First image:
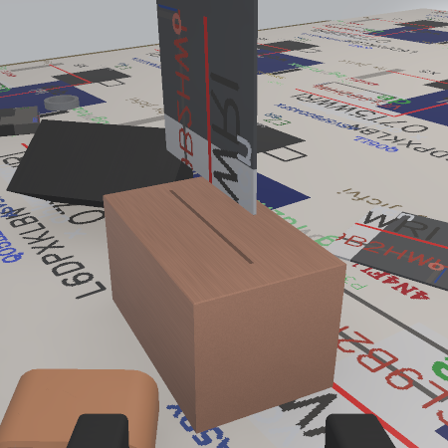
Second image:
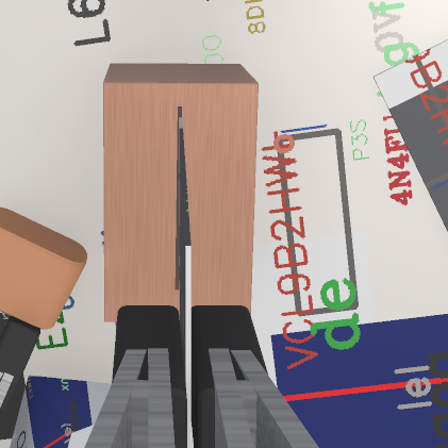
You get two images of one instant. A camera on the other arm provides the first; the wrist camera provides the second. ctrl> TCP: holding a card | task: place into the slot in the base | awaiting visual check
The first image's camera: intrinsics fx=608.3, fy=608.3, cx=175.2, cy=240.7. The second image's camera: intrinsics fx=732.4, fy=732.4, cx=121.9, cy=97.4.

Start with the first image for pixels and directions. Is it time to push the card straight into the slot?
Yes. It's lined up and straight, so guide it straight in.
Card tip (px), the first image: (205, 178)
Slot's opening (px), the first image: (206, 222)
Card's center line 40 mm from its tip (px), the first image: (200, 31)
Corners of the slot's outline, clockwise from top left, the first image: (170, 191), (173, 191), (252, 261), (247, 262)
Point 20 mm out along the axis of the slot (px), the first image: (205, 157)
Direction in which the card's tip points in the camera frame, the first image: [0.06, 0.87, 0.48]
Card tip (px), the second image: (180, 217)
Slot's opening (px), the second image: (178, 200)
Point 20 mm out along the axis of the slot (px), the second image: (181, 224)
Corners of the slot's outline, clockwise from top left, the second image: (177, 110), (181, 110), (179, 286), (175, 286)
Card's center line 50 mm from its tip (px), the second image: (183, 304)
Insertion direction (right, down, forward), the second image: [0.03, -0.18, 0.98]
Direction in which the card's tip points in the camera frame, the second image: [0.07, -0.19, 0.98]
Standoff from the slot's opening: 14 mm
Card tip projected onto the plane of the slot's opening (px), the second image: (178, 200)
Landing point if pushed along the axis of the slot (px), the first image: (206, 222)
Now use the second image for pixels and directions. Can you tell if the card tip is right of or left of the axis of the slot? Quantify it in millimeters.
0 mm
